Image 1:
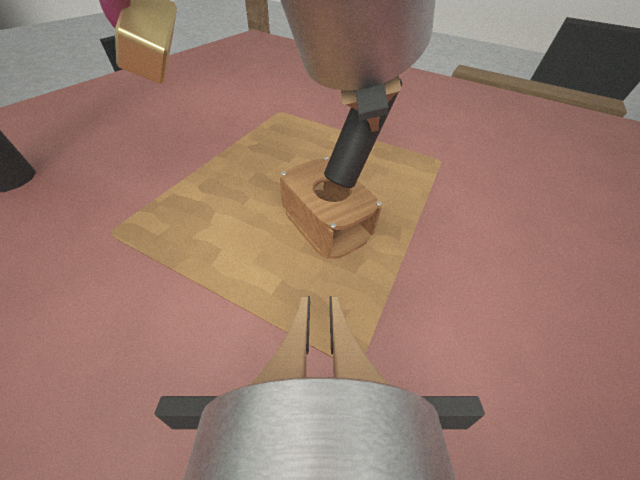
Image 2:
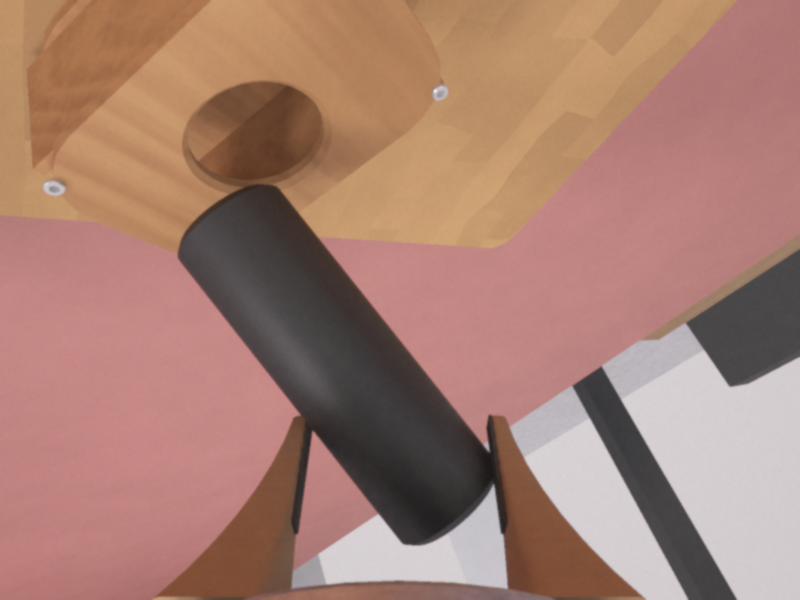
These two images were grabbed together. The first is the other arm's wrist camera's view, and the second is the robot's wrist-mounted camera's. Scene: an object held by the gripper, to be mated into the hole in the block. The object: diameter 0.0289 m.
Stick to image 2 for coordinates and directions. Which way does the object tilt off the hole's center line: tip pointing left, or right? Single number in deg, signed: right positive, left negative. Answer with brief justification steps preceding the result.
Tip at (225,218)
50 mm back along its center line: (356,383)
If it were straight, that would be at (276,409)
The difference has a component of 85.0 px right
At about 4.7 px/mm, that's 85.0 / 4.7 = 18.1 mm
Its rear end leans asin(18.1 / 50) = 21° that way, so its tip points left
=> -21

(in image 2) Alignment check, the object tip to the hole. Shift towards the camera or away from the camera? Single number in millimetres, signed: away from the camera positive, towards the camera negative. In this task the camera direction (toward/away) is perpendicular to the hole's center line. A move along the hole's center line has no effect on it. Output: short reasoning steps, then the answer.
Image 2: tip at (225,218), hole at (260,143)
Image 1: tip at (338,181), hole at (332,188)
Let g be the gap along the axis, d the offset away from image 2's camera, and s the offset to the right in image 2
s ≈ -13.2 mm
In image 2 it looks 14.2 mm out along the axis: 0.69 g + 0.72 d + 0.05 s = 14.2
In image 1 it looks 4.5 mm across the axis (right is positive): 0.99 d - 0.12 s = 4.5
Solving: g = 18.5 mm, d = 2.9 mm
=> -2.9

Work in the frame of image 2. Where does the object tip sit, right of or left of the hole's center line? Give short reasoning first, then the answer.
Tip at (225,218), hole at (260,143)
Gap along the axis ≈ 18.3 mm
Pushed straight in, it lands at (211,164)
Its miss has a component of 53.2 px left
Scale that way ≈ 4.04 px/mm
Offset = 53.2 / 4.04 = 13.2 mm
=> Left

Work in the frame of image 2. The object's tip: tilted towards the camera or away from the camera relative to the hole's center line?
Towards
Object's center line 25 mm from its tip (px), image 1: (350,153)
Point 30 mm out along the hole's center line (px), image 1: (335,161)
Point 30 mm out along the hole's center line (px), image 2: (290,234)
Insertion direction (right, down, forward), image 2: [-0.34, -0.82, 0.46]
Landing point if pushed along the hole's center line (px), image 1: (336,197)
